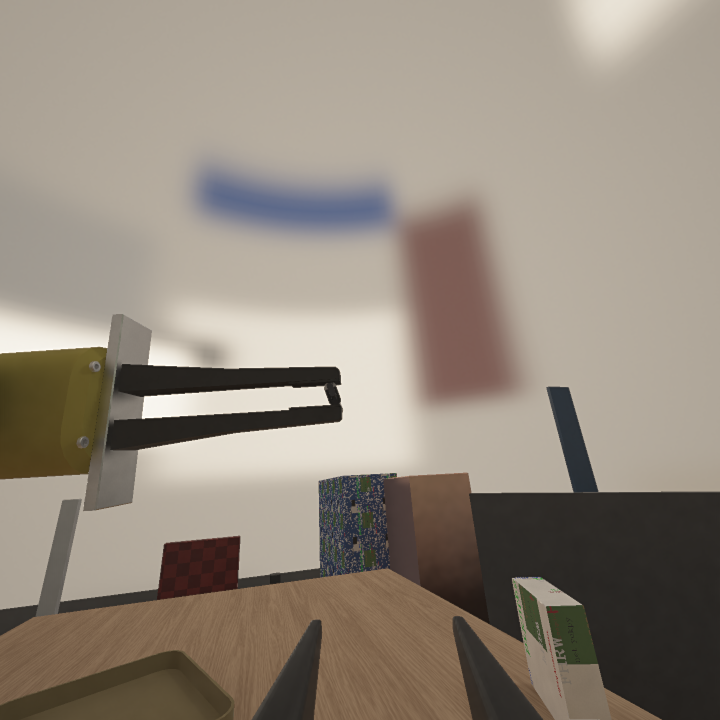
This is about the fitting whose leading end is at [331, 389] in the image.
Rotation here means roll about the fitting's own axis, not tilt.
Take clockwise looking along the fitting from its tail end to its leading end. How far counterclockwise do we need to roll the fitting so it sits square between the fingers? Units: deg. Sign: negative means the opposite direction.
17.8
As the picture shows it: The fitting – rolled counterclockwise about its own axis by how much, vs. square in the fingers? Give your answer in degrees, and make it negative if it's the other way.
17.8
